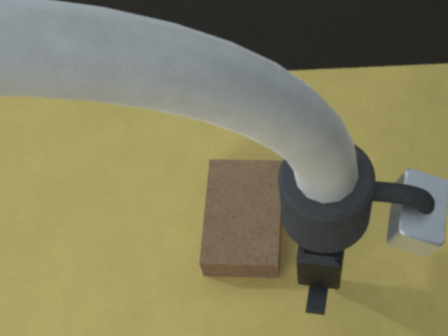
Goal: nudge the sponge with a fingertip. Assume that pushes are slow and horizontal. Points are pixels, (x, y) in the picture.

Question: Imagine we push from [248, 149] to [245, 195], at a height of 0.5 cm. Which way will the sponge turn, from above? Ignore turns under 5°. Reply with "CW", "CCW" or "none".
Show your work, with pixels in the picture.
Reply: In the picture, it goes mostly down.
The center of mass is at [243, 217]. Projected to the push's height, it's at [244, 222].
The push's line passes through the center of mass.
Pushing down, through the center of mass, slides it with almost no turn.
Answer: none
